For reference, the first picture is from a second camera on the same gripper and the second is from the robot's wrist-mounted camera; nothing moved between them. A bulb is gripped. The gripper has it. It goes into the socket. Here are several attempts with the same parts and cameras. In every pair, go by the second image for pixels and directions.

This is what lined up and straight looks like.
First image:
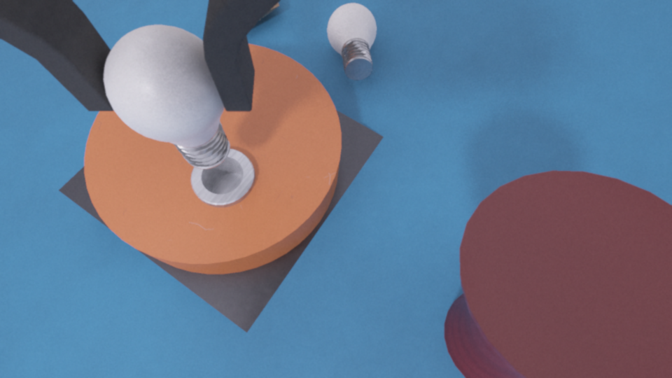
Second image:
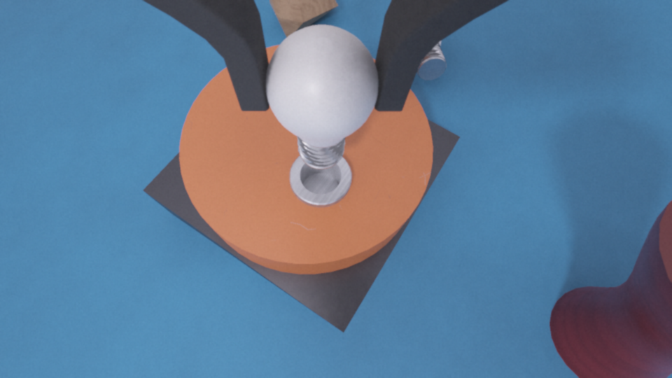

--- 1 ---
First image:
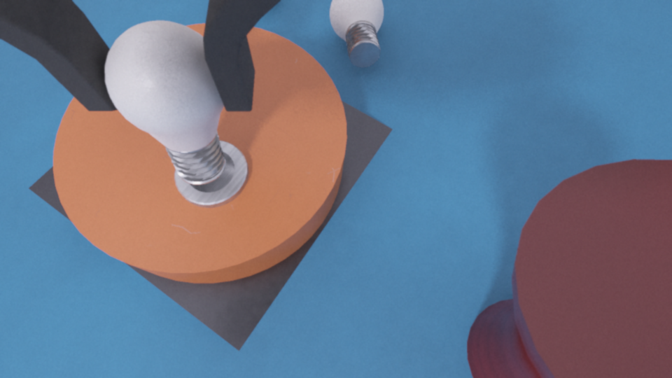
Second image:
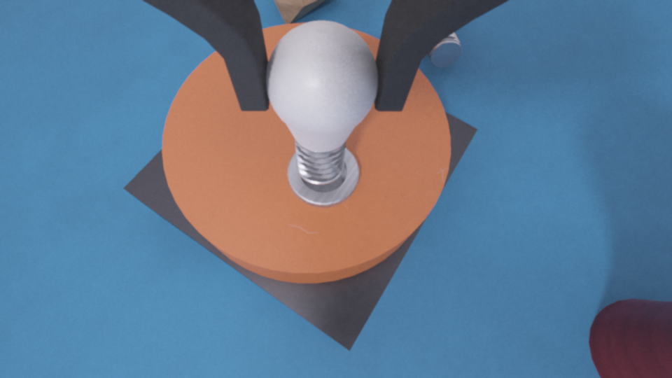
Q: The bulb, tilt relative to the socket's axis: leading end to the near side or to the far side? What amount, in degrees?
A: 15 deg to the near side

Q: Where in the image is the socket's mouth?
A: [323, 170]

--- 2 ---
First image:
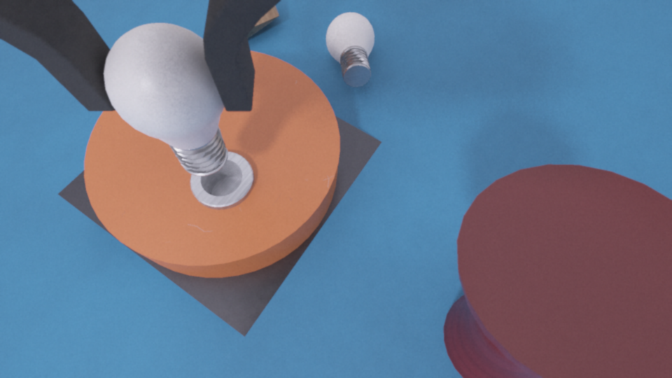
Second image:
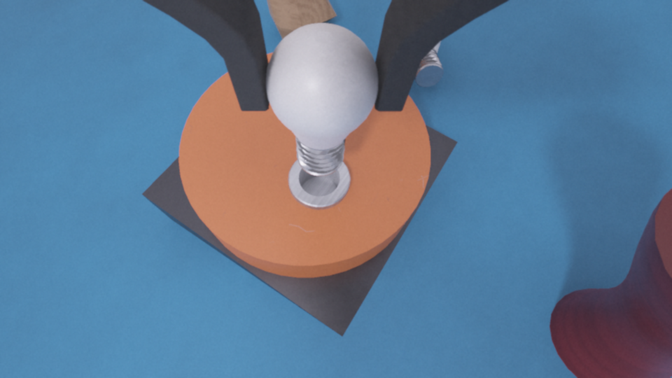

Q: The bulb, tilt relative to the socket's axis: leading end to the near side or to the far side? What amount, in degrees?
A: 4 deg to the near side

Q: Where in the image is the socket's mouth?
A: [319, 177]
